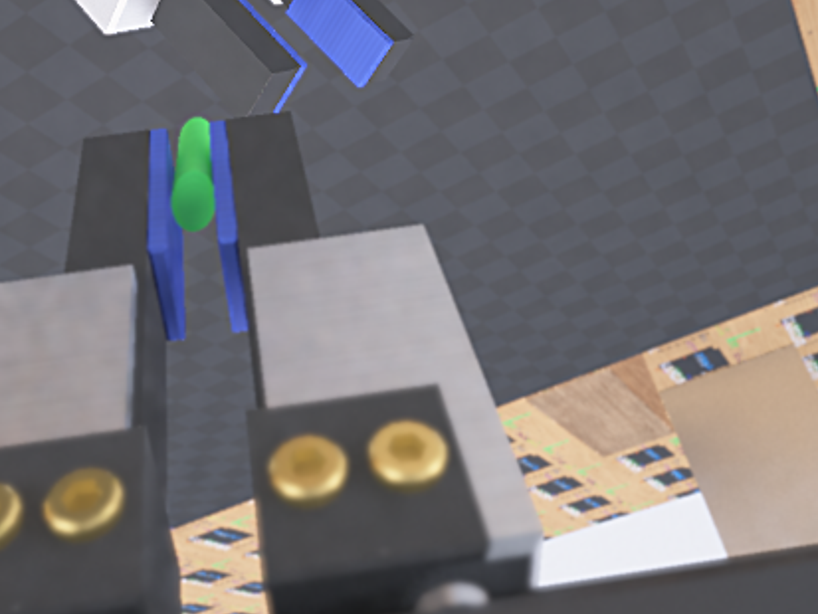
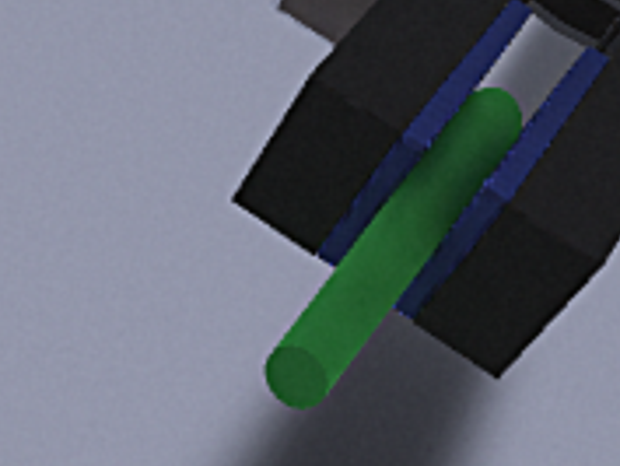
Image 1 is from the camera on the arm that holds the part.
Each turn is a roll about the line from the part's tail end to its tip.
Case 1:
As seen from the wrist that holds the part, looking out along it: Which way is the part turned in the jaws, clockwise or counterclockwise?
clockwise
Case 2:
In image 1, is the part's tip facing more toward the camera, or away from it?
away
